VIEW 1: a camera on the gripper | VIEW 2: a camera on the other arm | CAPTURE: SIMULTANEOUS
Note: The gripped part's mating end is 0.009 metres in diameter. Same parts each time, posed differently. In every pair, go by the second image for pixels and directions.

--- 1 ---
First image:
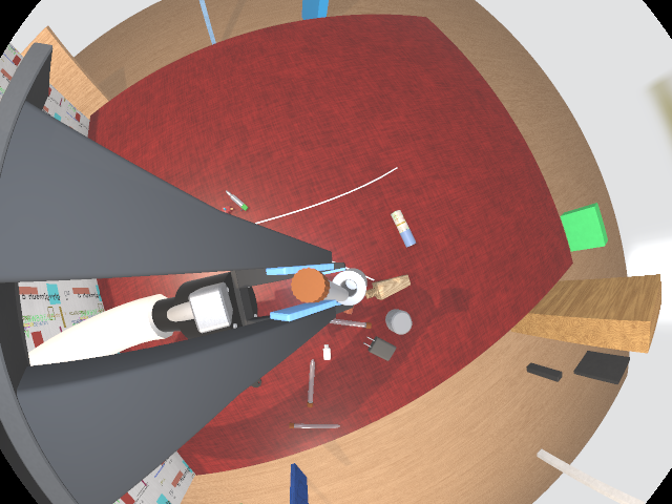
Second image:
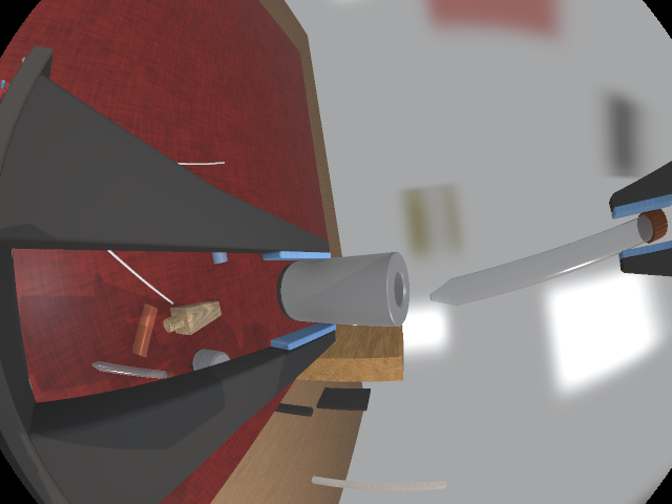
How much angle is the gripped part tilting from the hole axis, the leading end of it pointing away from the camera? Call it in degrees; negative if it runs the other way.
0

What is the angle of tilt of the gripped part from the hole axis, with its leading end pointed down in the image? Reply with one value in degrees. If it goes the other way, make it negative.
10
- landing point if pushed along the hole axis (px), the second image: [398, 298]
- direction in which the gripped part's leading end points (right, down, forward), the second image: [-0.85, 0.26, 0.46]

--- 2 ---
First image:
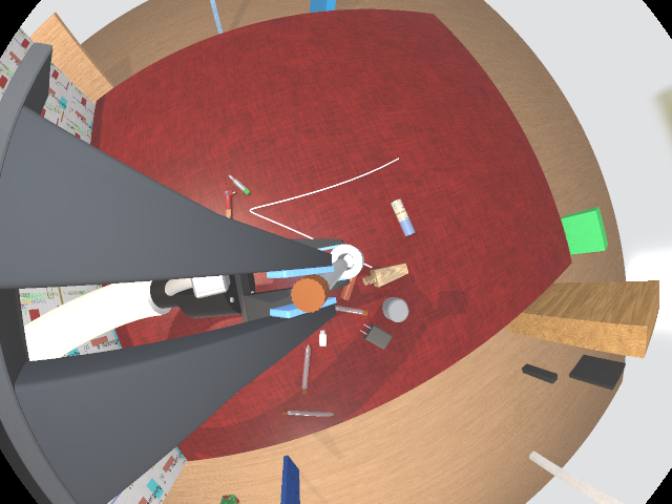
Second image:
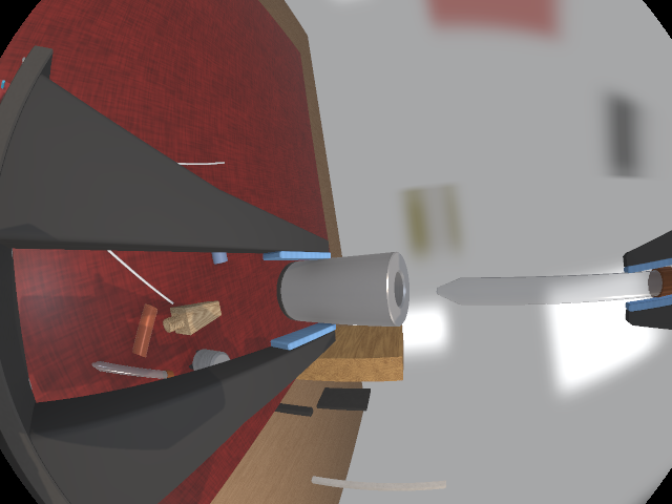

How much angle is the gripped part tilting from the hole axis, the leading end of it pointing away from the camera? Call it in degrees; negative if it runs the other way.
0

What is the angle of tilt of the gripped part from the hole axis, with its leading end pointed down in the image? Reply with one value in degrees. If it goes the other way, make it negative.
-4
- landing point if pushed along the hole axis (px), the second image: [399, 292]
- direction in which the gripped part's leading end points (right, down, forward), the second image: [-0.86, 0.03, 0.51]

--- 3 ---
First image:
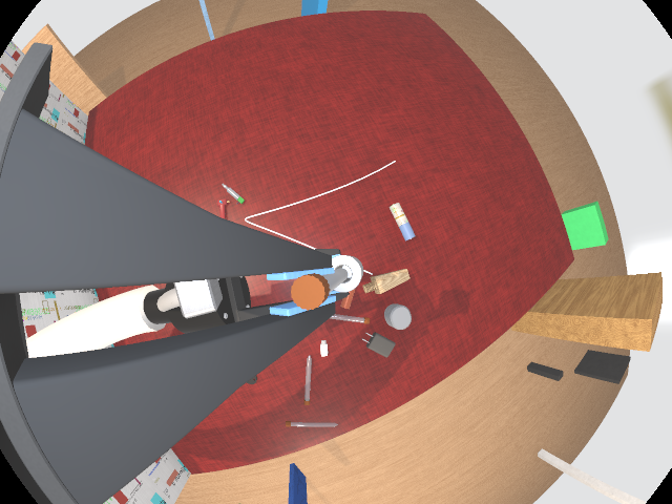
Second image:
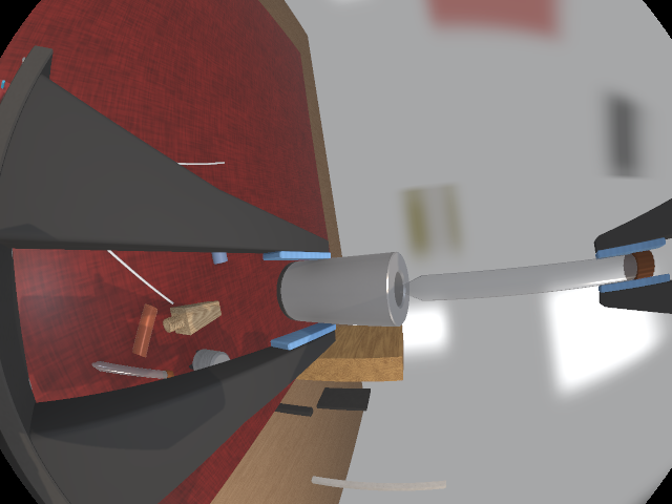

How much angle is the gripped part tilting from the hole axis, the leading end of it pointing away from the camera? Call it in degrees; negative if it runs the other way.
0

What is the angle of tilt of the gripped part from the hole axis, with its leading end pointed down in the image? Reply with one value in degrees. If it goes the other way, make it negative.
0
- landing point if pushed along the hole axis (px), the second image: [400, 289]
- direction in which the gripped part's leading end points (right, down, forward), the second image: [-0.86, 0.09, 0.50]
